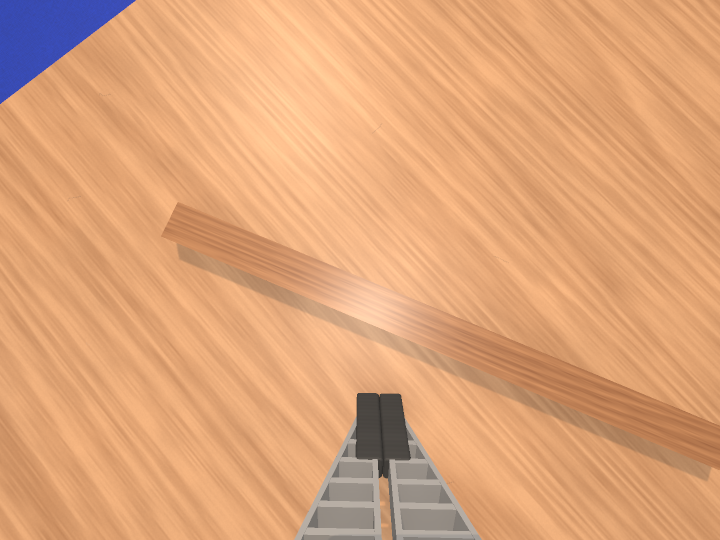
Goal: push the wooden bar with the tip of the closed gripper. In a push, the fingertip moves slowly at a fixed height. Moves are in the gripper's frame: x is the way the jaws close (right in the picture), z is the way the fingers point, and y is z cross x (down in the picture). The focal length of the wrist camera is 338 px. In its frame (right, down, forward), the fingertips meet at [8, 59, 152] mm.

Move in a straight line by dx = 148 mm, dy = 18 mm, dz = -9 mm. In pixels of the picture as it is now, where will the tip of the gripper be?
[709, 455]

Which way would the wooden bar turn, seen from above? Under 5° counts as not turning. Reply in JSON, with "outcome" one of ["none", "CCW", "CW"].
{"outcome": "none"}
